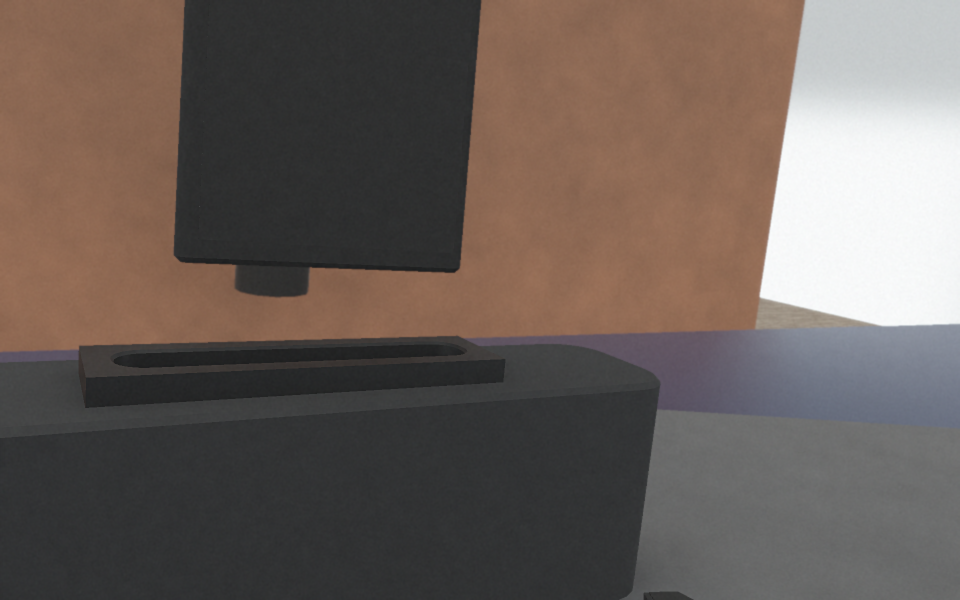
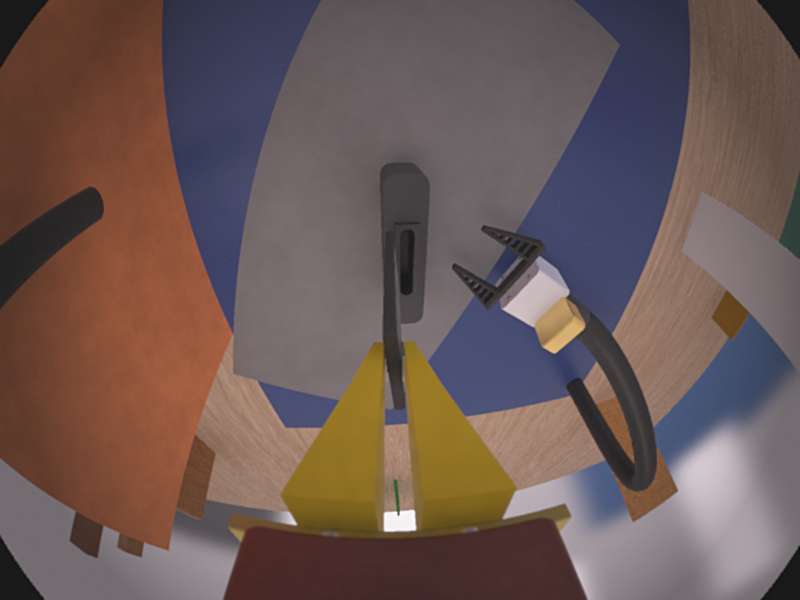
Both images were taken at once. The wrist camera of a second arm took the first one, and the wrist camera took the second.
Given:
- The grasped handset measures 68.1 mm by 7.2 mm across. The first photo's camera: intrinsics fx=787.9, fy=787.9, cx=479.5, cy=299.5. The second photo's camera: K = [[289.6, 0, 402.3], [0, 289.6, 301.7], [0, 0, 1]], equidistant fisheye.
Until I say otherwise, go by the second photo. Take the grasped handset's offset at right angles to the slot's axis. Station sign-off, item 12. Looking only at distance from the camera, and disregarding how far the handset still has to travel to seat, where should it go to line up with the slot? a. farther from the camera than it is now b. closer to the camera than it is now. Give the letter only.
a

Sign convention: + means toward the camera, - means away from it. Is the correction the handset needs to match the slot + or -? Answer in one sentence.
The correction is -.

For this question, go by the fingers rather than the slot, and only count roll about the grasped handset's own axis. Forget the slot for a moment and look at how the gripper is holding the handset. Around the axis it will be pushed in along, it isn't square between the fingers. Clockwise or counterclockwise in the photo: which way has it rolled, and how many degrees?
counterclockwise, 4 degrees

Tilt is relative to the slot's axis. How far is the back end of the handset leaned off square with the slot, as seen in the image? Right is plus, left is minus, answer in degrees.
-3°

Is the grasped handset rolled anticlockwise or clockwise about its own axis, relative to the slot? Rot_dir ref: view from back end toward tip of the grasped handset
anticlockwise

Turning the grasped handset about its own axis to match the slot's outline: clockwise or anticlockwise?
clockwise

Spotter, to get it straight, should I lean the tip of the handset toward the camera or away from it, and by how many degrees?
Toward the camera, 2°

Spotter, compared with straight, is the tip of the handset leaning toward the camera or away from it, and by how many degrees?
Away from the camera, 2°
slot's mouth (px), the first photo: [306, 352]
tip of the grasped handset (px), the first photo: [330, 267]
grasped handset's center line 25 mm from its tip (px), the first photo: [337, 157]
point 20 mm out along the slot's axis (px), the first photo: [311, 258]
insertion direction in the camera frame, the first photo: [-0.09, 0.98, 0.16]
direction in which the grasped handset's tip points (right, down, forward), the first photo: [-0.08, 0.99, 0.10]
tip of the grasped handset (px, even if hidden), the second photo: [392, 265]
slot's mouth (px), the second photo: [407, 264]
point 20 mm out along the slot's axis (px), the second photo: [409, 275]
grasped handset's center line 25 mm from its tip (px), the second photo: [393, 279]
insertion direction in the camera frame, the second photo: [-0.10, -0.60, 0.79]
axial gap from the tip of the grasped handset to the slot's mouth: 15.9 mm
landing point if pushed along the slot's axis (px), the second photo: [391, 257]
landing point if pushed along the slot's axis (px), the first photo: [326, 335]

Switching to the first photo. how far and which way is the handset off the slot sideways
4.0 mm right

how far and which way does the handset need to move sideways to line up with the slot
4.0 mm left
